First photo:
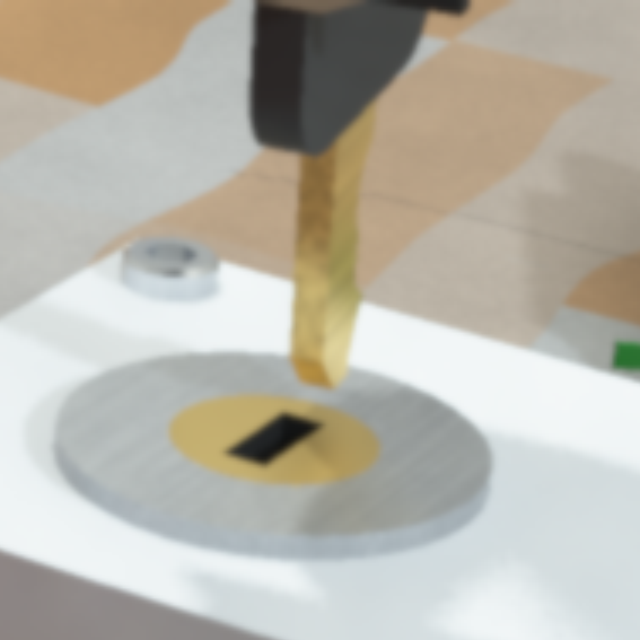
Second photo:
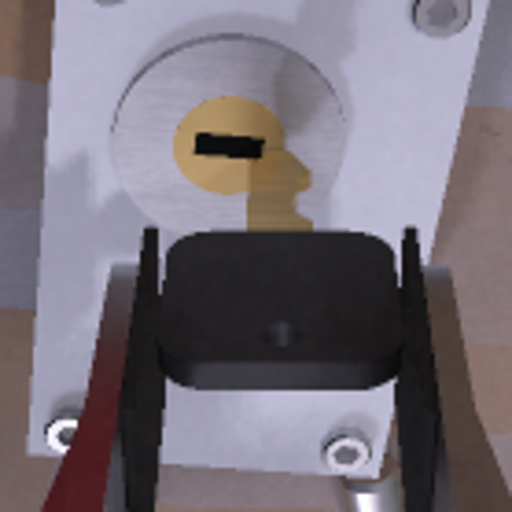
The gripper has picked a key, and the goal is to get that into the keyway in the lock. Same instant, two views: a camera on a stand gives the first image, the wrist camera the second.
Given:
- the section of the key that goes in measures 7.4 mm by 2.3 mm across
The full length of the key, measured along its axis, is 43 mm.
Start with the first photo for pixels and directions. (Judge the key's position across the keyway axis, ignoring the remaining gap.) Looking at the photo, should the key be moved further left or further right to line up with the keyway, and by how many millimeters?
Further left, 2.7 mm
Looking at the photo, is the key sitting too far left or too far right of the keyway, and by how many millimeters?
Too far right, 2.7 mm
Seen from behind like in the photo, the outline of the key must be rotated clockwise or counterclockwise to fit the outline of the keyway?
clockwise
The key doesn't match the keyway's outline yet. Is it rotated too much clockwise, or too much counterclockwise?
It's rotated too much counterclockwise.
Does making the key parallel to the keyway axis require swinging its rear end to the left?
No
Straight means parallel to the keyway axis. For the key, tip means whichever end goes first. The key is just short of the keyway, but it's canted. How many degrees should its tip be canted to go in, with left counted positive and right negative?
+3°
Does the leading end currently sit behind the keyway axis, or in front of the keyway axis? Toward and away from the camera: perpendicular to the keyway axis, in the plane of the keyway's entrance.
Behind
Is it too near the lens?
No
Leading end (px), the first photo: (323, 379)
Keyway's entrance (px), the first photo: (274, 439)
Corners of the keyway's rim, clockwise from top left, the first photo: (221, 454), (283, 412), (325, 425), (264, 467)
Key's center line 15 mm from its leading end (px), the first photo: (337, 159)
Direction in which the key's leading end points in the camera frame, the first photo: [-0.02, 0.83, 0.56]
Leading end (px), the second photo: (280, 160)
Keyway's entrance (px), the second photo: (229, 146)
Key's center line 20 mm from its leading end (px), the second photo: (280, 250)
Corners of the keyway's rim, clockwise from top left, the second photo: (196, 132), (265, 138), (261, 160), (193, 154)
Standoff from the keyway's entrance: 2.0 mm
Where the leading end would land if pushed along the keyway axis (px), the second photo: (279, 151)
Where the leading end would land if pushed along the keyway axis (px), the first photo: (319, 409)
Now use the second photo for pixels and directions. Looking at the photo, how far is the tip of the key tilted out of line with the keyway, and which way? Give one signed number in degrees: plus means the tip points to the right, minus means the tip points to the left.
3°
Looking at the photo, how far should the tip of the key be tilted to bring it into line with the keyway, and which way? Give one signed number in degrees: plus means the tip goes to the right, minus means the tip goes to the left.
-3°
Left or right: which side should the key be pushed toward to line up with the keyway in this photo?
left
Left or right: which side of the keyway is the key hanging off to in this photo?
right
